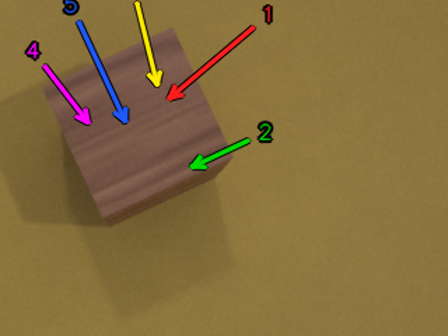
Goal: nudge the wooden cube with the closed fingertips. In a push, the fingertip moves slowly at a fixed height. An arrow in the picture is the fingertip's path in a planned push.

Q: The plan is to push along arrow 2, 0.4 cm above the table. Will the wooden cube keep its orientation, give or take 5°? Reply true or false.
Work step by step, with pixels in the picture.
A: The push goes from [248, 140] to [192, 166].
In the picture, it goes mostly left.
The center of mass is at [137, 137]. Projected to the push's height, it's at [137, 148].
The push's line passes below the center of mass.
Pushing left, below the center of mass, turns it clockwise.
Answer: false
